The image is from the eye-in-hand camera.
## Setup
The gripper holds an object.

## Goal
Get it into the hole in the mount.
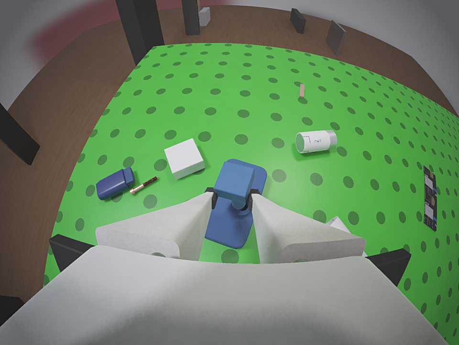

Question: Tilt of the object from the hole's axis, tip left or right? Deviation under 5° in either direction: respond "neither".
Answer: right
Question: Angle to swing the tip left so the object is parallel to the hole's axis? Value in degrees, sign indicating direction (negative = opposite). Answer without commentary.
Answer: 6
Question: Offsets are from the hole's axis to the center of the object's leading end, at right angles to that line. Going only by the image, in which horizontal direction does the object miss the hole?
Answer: Leftward
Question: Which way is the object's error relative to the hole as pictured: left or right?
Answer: Left
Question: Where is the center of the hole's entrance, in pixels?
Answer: (241, 204)
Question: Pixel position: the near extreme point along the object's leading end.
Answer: (237, 209)
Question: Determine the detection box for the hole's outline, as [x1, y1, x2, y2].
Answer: [235, 198, 248, 211]
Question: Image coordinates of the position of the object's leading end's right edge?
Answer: (245, 203)
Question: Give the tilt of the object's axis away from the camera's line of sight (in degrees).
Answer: 20
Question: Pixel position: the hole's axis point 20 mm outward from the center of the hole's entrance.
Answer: (243, 196)
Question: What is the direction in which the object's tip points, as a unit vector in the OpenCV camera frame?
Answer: [0.11, 0.49, 0.87]
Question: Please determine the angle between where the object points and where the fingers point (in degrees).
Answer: 39
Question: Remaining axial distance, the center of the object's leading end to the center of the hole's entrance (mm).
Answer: Unclear from this far: about 0 to 10 mm. A closer look would settle it.
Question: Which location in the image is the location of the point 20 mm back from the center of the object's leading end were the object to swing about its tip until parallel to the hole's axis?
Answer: (239, 194)
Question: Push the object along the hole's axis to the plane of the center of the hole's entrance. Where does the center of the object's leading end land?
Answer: (238, 204)
